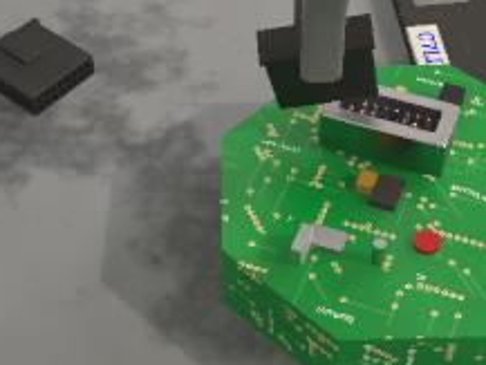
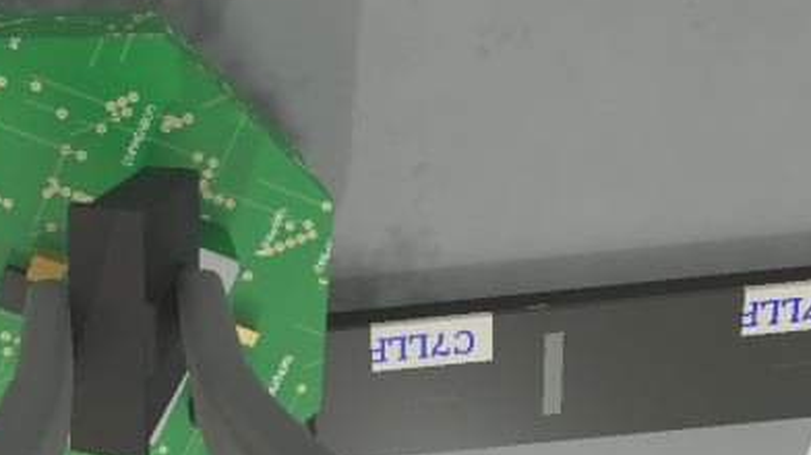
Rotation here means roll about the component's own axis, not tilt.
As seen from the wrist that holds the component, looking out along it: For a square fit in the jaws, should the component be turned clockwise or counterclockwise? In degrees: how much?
Counterclockwise, 3.4 degrees
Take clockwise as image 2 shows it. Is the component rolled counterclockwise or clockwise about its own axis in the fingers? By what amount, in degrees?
Clockwise, 3.4 degrees
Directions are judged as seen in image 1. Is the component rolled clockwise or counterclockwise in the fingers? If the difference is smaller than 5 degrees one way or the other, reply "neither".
neither
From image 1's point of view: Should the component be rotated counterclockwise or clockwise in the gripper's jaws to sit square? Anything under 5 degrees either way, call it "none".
none
